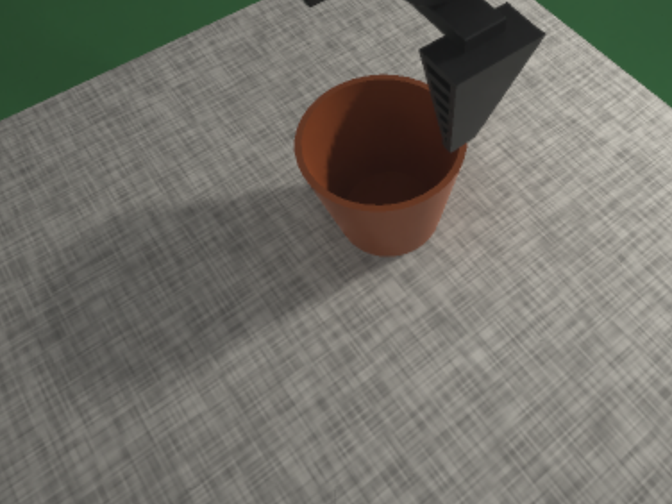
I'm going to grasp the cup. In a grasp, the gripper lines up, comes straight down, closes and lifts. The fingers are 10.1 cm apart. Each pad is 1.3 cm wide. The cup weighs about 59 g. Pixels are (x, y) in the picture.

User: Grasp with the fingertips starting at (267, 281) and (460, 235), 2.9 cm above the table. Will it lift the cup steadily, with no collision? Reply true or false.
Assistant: false
